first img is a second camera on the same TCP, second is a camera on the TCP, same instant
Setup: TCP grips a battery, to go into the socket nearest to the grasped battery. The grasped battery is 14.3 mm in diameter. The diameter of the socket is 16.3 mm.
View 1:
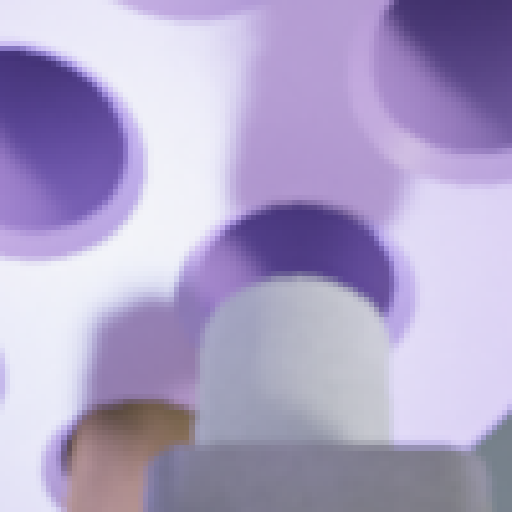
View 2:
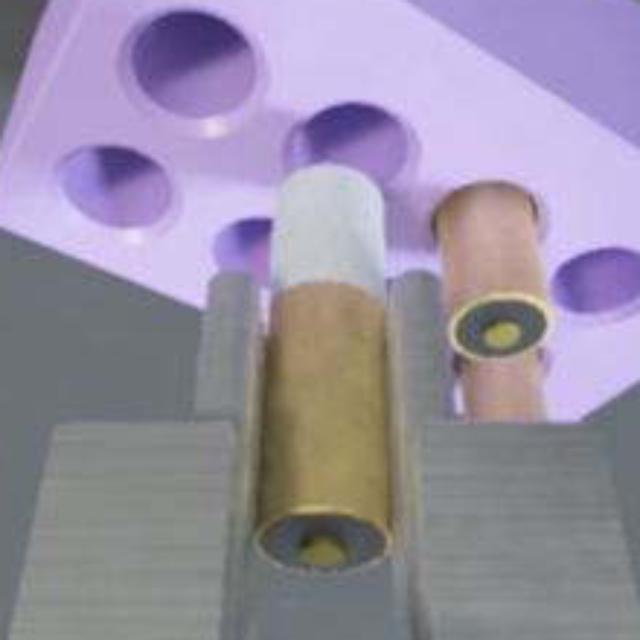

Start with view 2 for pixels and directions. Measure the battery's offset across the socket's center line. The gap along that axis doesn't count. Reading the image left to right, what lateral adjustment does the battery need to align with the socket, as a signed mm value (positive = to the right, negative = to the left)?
+3.3 mm
